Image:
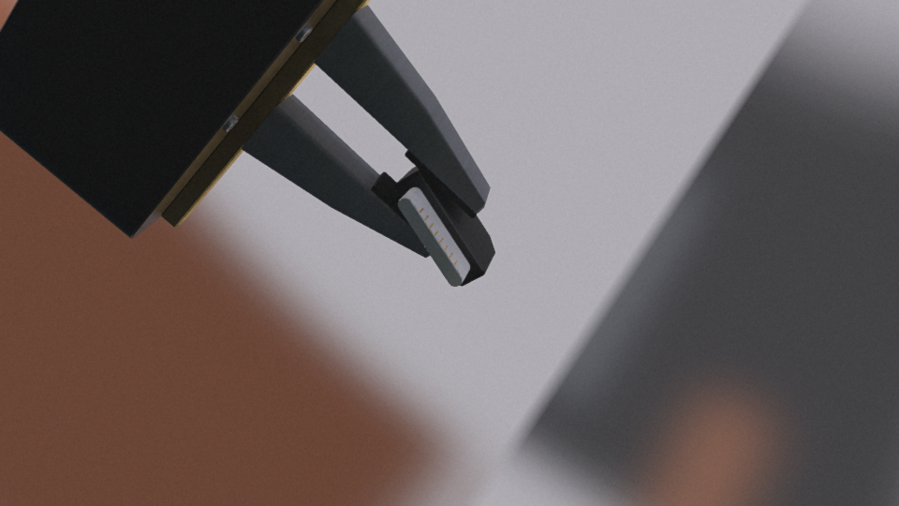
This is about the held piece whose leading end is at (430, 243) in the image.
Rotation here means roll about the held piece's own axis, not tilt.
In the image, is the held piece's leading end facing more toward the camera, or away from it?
Toward
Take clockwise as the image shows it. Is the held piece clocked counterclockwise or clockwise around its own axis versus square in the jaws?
Clockwise
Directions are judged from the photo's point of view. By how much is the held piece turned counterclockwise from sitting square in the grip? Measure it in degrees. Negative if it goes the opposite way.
-12
